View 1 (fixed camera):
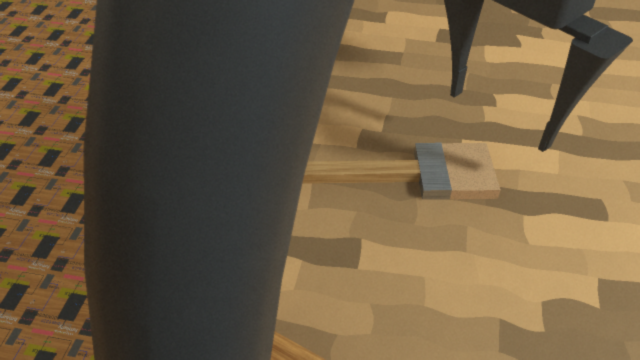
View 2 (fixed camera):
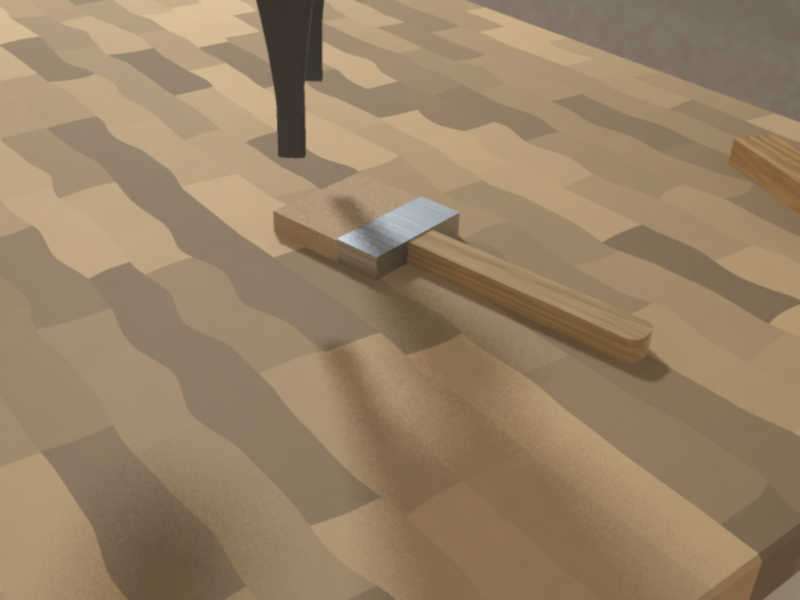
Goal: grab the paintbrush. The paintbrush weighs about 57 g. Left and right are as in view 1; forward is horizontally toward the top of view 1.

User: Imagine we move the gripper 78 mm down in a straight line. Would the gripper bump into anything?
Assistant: Yes
